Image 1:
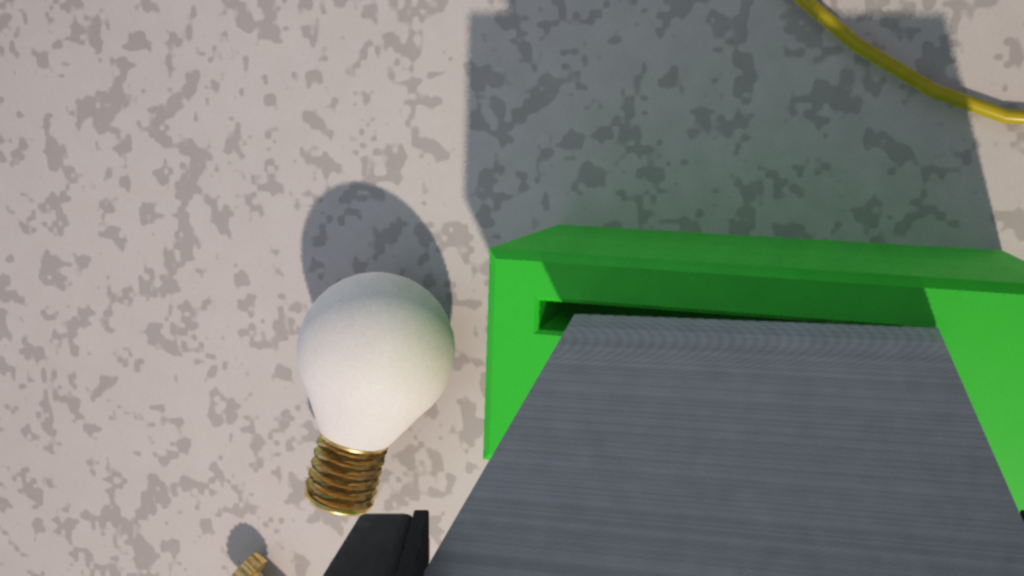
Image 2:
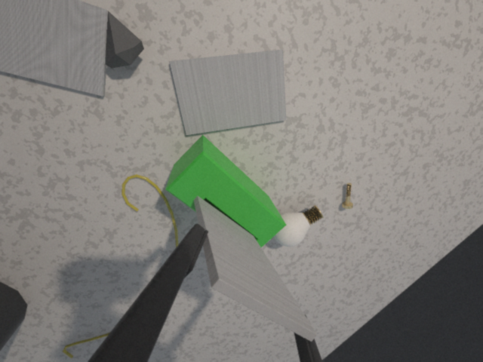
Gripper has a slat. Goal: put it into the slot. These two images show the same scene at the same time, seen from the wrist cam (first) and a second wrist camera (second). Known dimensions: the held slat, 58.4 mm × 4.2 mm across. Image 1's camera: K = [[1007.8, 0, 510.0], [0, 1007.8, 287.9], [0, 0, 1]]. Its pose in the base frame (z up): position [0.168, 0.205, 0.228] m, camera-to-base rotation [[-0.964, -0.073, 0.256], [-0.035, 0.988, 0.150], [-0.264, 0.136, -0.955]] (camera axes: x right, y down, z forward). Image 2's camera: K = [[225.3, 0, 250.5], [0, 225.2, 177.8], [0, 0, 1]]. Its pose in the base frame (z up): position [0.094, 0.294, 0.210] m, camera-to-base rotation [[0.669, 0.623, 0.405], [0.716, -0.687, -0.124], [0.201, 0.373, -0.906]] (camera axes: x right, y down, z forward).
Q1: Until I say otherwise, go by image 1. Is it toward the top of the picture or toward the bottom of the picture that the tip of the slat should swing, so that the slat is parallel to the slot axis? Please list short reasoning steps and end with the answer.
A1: Tip at (748, 332)
50 mm back along its center line: (736, 472)
If it were straight, that would be at (731, 406)
The difference has a component of 66.7 px toward the bottom of the picture
At about 8.11 px/mm, that's 66.7 / 8.11 = 8.2 mm
Its back end leans asin(8.2 / 50) = 9° that way, so its tip points toward the top of the picture
Answer: down
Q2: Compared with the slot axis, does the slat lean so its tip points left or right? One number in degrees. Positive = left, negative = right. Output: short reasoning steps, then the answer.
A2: Tip at (748, 332)
50 mm back along its center line: (736, 472)
If it were straight, that would be at (731, 406)
The difference has a component of 6.8 px right
At about 8.58 px/mm, that's 6.8 / 8.58 = 0.8 mm
Its back end leans asin(0.8 / 50) = 1° that way, so its tip points left
Answer: 1
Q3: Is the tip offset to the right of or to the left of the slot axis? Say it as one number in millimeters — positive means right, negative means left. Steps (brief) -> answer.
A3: Tip at (748, 332), slot at (709, 329)
Gap along the axis ≈ 0.9 mm
Pushed straight in, it lands at (748, 331)
Its miss has a component of 39.1 px right
Scale that way ≈ 6.09 px/mm
Offset = 39.1 / 6.09 = 6.4 mm
Answer: 6.4
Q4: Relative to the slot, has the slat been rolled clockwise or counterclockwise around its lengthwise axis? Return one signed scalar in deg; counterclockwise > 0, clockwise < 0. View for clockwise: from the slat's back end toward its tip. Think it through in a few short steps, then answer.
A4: Across its tip, its midline runs from (575, 324) to (937, 339)
Matched to the slot, that would run from (575, 318) to (936, 346)
So it's rolled about 2° counterclockwise
Answer: 2
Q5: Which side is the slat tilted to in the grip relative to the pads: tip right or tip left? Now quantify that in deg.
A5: right, 14°
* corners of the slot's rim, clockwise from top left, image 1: (538, 300), (898, 329), (895, 361), (537, 330)
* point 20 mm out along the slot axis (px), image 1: (699, 352)
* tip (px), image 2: (225, 219)
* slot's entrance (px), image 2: (231, 222)
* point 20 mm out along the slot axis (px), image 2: (234, 238)
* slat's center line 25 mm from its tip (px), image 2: (232, 234)
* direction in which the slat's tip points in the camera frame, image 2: [-0.30, -0.24, 0.92]
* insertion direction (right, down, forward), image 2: [-0.20, -0.37, 0.91]
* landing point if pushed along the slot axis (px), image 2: (225, 218)
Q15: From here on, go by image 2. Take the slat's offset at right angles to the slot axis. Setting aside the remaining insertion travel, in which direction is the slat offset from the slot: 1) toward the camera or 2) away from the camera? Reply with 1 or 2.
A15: 1
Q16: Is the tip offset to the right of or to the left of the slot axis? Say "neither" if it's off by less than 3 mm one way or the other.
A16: left
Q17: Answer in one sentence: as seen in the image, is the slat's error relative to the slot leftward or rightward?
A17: Its error is leftward.
